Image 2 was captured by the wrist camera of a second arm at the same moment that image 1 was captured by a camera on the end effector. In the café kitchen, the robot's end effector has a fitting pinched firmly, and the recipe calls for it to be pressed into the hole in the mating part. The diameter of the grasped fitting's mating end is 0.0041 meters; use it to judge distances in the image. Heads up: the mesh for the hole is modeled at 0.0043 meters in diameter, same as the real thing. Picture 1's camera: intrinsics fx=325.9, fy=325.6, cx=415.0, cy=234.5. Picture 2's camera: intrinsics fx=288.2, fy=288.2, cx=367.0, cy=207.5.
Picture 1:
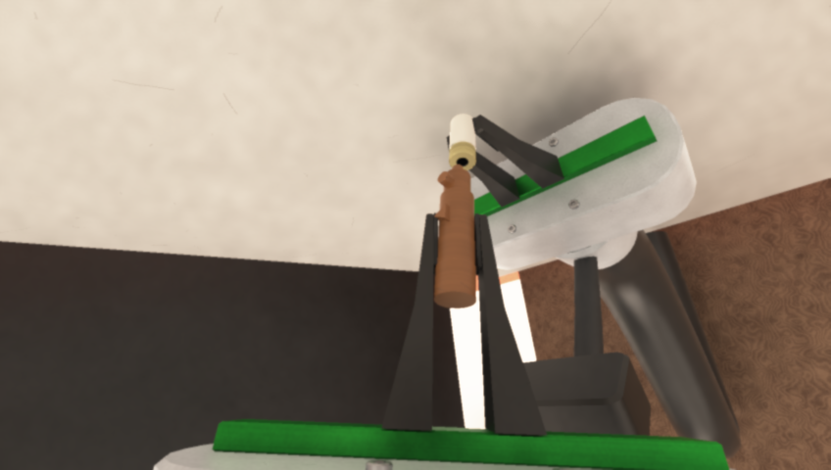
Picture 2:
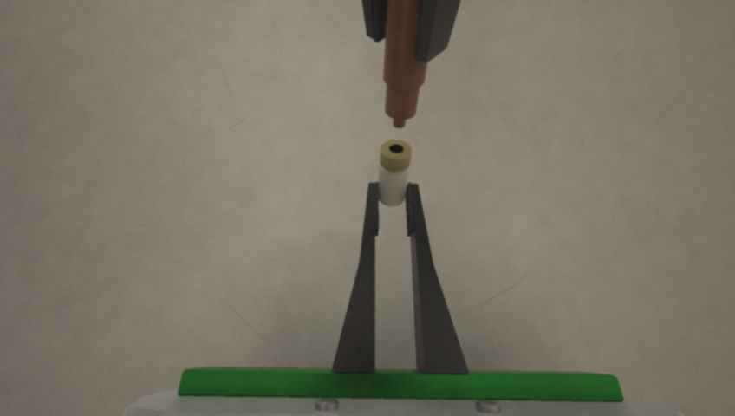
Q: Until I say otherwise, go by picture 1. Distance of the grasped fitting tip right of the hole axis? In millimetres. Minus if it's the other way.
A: -2
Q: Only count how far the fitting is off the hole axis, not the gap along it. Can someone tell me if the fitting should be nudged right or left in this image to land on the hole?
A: It should be nudged right.
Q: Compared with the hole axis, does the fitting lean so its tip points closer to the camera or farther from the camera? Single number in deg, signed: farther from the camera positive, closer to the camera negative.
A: 0
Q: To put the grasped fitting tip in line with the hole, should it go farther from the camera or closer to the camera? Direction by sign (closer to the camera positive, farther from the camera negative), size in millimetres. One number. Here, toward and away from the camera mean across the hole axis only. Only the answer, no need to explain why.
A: -3
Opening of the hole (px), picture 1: [462, 162]
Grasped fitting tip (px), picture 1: [457, 168]
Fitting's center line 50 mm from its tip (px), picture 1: [455, 295]
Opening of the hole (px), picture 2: [396, 148]
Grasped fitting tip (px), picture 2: [398, 124]
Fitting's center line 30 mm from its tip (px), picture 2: [410, 12]
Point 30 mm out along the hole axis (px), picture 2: [406, 49]
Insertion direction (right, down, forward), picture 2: [-0.01, 0.64, 0.77]
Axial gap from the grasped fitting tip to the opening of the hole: 7 mm
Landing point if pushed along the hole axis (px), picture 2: [397, 141]
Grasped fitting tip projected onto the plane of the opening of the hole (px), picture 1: [457, 156]
